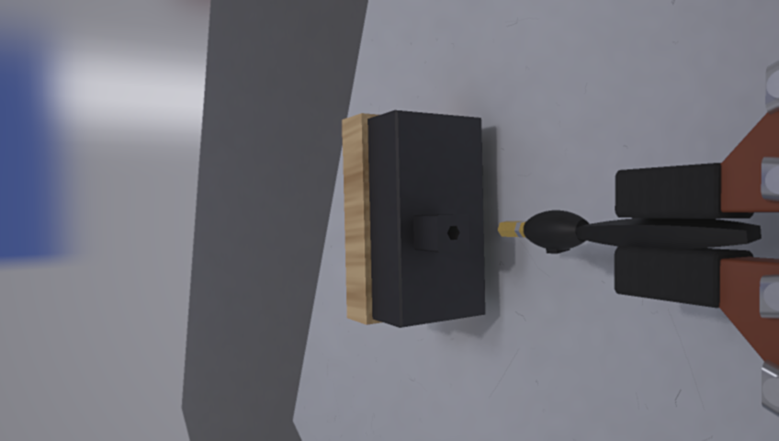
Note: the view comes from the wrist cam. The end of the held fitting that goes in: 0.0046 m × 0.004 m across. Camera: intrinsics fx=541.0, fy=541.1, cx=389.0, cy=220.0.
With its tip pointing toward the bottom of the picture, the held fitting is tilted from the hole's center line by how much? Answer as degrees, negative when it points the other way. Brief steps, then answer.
Tip at (503, 228)
50 mm back along its center line: (677, 232)
If it were straight, that would be at (678, 232)
The difference has a component of 0.0 px toward the top of the picture
At about 5.02 px/mm, that's 0.0 / 5.02 = 0.0 mm
Its tail end leans asin(0.0 / 50) = 0° that way
Final answer: 0
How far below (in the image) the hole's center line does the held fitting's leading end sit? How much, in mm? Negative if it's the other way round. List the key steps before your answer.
Tip at (503, 228), hole at (453, 232)
Gap along the axis ≈ 21.9 mm
Pushed straight in, it lands at (454, 227)
Its miss has a component of 5.3 px toward the top of the picture
Scale that way ≈ 3.2 px/mm
Offset = 5.3 / 3.2 = 1.7 mm
Final answer: -1.7
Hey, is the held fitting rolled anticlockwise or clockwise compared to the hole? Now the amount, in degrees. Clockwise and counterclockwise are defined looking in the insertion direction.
anticlockwise, 8°
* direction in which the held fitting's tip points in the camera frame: [-0.51, 0.00, 0.86]
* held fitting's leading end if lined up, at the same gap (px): (502, 234)
